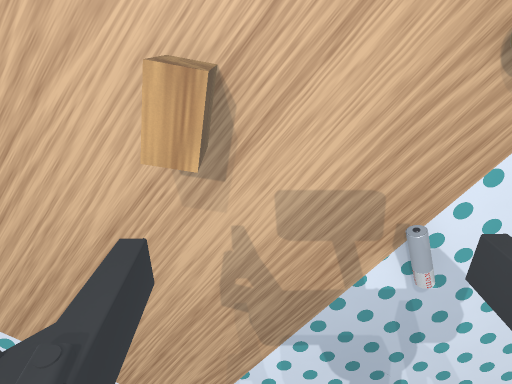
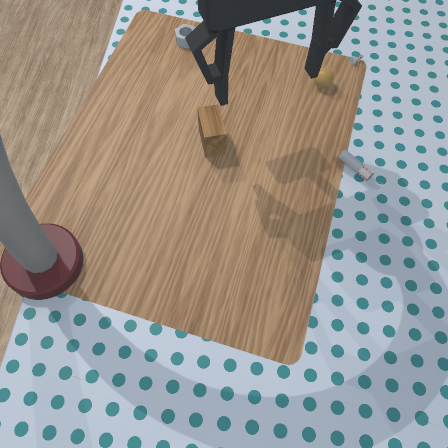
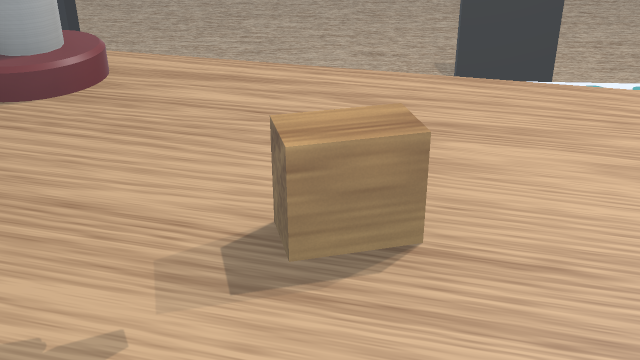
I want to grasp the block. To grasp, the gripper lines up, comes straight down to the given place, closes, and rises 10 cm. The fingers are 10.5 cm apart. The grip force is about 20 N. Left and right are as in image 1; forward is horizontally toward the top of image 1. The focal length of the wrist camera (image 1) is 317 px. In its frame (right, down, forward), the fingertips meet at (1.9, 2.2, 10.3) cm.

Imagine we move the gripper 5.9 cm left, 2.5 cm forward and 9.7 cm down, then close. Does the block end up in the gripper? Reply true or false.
true
